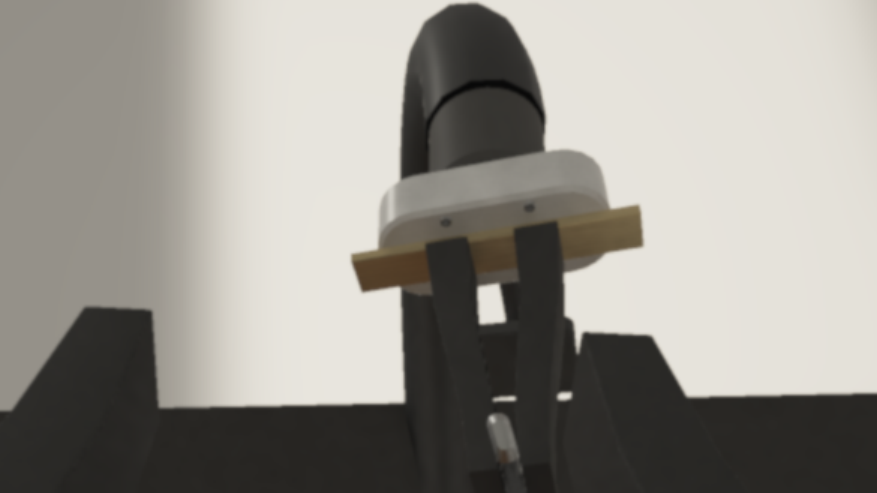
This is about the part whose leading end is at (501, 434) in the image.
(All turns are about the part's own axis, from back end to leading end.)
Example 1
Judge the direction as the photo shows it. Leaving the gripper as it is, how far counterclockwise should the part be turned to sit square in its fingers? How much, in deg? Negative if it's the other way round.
-9

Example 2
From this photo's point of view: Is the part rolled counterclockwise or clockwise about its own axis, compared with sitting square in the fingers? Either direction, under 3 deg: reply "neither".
counterclockwise

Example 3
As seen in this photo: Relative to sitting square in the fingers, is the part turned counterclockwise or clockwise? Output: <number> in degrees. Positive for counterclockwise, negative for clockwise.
+9
